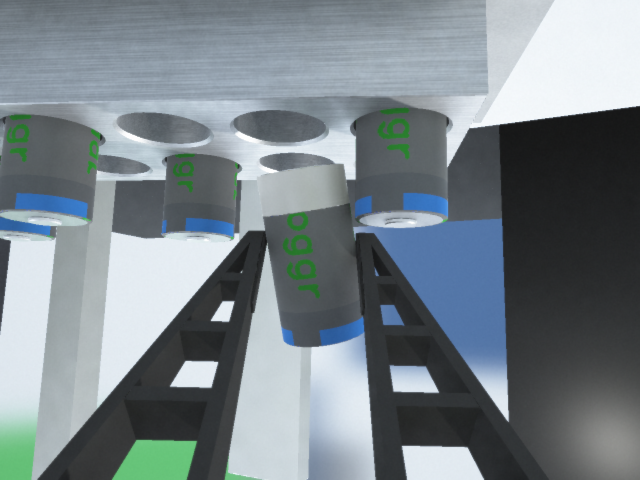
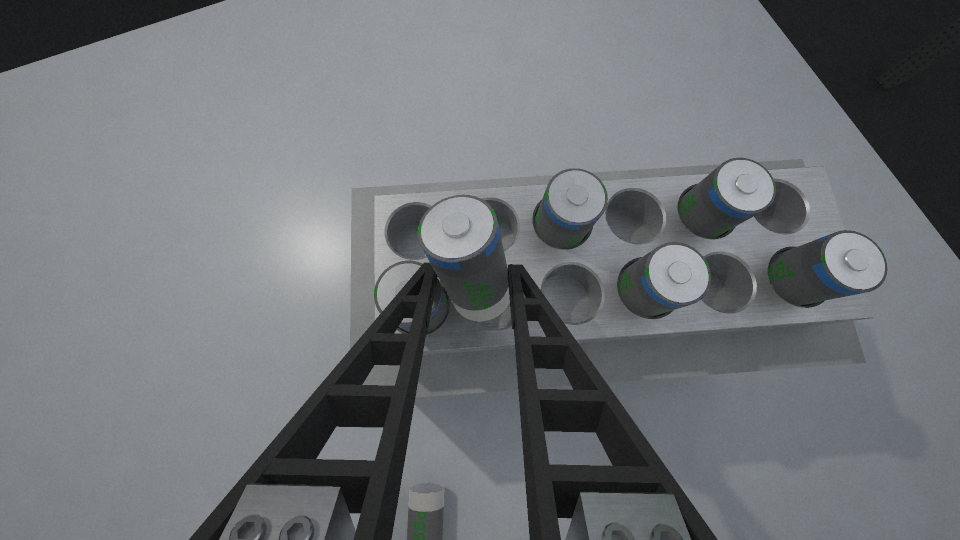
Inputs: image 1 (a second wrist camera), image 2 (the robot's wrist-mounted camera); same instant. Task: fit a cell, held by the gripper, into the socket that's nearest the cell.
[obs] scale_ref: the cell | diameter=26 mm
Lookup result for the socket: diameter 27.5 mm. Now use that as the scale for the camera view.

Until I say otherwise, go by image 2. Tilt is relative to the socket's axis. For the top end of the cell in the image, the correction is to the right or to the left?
right
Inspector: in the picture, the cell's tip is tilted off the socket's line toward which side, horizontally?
Right
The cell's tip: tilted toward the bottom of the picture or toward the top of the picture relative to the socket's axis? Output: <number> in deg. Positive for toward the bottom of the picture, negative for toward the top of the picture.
14
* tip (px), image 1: [300, 169]
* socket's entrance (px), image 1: [279, 130]
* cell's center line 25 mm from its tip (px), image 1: [313, 252]
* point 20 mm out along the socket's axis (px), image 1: [277, 195]
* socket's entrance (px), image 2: [495, 298]
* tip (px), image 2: [481, 293]
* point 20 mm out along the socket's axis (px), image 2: [497, 289]
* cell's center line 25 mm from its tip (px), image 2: [471, 264]
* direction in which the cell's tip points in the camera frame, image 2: [0.16, 0.48, 0.86]
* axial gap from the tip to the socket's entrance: 0.0121 m
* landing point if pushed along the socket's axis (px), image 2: [481, 298]
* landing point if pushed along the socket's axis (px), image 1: [301, 130]
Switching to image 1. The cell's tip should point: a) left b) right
b
